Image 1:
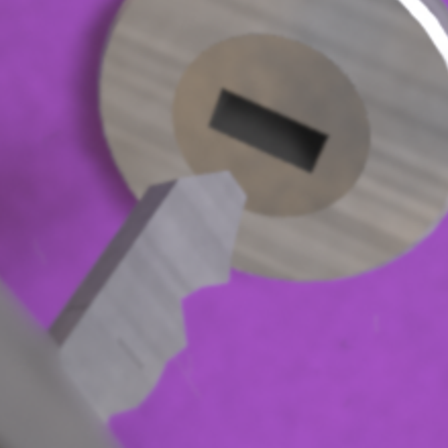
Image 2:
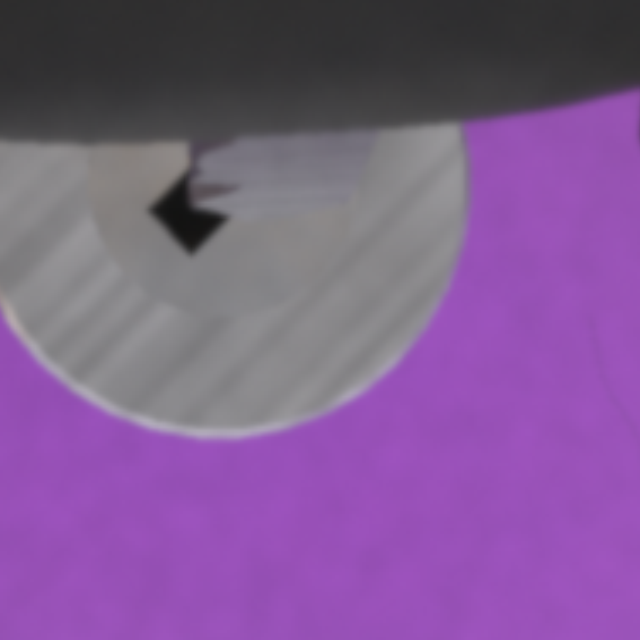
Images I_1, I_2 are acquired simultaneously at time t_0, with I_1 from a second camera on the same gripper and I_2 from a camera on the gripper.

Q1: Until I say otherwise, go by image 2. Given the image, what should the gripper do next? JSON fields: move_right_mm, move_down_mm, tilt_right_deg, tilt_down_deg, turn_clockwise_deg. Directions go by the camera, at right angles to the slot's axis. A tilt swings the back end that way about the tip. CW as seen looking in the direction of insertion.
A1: {"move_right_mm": -0.7, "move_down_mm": -0.5, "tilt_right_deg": 8, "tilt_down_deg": 11, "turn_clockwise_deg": -41}
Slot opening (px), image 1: (267, 130)
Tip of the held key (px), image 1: (221, 187)
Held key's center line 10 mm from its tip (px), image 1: (133, 316)
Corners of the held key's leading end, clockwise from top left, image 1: (197, 178), (228, 170), (246, 196), (215, 202)
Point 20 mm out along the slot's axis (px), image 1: (125, 337)
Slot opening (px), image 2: (223, 179)
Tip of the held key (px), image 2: (265, 190)
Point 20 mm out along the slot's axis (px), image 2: (304, 180)
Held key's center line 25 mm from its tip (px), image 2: (291, 32)
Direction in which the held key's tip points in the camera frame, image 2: [0.02, 0.24, 0.97]
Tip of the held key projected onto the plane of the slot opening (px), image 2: (238, 189)
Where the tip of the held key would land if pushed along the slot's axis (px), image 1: (269, 118)
